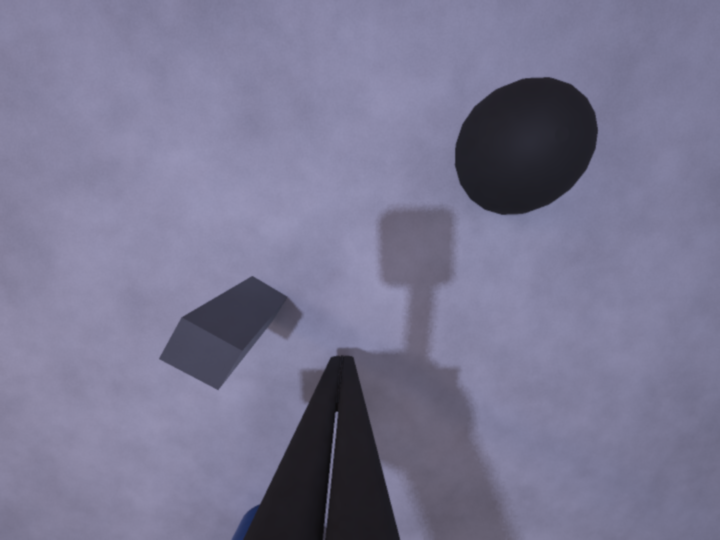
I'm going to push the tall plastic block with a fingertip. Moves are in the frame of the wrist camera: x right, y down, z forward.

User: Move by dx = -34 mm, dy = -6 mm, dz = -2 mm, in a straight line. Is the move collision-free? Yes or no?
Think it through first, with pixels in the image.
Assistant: Path of the gripper's tip: [342, 358] to [286, 349]
Height above the table: 15 mm to 15 mm
Nothing is in the way.
Answer: Yes
